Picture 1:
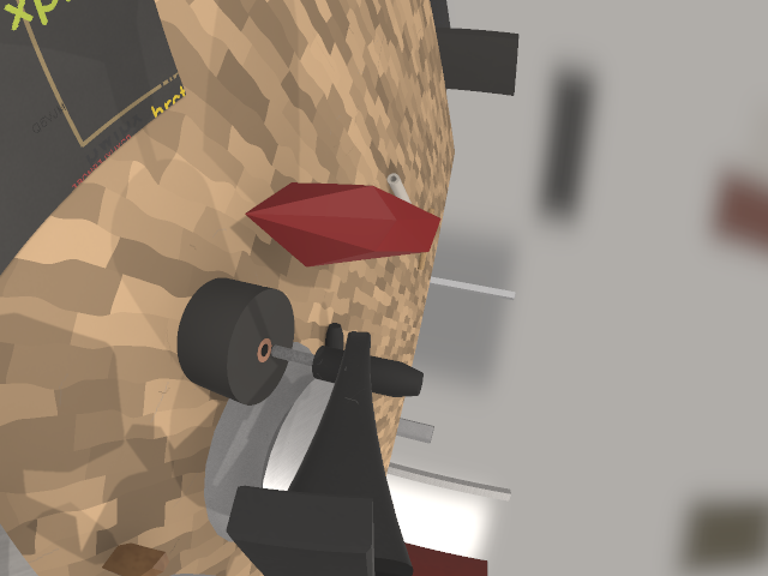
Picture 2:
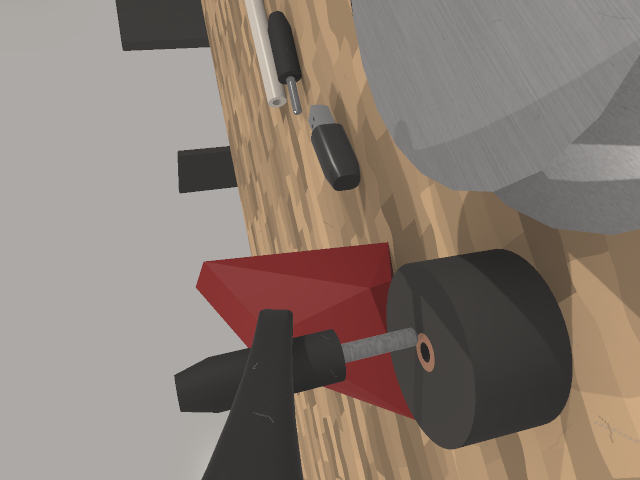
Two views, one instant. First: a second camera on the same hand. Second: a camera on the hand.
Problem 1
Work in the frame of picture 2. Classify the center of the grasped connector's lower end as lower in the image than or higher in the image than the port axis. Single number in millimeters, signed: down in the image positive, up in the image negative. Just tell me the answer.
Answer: -3.8
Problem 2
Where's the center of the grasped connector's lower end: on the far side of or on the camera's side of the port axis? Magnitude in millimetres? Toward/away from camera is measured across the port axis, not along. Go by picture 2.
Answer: Far side, 0.6 mm
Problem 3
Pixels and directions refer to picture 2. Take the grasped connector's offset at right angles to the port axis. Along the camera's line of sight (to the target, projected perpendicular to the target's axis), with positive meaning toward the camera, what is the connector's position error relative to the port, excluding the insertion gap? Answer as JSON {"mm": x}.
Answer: {"mm": -0.6}
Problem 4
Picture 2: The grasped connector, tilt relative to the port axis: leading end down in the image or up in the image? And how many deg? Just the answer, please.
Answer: Up, 2 deg
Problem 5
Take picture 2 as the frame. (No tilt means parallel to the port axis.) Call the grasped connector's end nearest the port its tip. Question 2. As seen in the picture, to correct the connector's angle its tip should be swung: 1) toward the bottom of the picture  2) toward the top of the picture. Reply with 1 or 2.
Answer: 1
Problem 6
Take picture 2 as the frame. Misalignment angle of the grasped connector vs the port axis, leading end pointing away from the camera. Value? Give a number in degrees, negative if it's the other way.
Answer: -2
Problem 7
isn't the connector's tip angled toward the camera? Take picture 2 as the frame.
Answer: yes
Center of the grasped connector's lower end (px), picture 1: (273, 350)
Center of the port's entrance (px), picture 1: (264, 350)
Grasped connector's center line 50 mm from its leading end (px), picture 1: (417, 383)
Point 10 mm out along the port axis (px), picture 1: (290, 358)
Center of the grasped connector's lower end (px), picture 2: (415, 336)
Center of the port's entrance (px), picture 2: (425, 352)
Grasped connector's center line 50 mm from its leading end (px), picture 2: (181, 392)
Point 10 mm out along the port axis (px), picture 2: (382, 361)
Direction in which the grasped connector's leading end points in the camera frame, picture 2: [0.95, -0.18, 0.25]
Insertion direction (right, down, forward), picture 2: [0.95, -0.14, 0.28]
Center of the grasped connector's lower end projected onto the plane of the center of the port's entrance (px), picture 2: (419, 335)
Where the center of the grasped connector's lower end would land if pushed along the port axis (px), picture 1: (270, 349)
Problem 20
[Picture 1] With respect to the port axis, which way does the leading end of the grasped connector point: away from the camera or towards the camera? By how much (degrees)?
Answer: Away, 2 deg
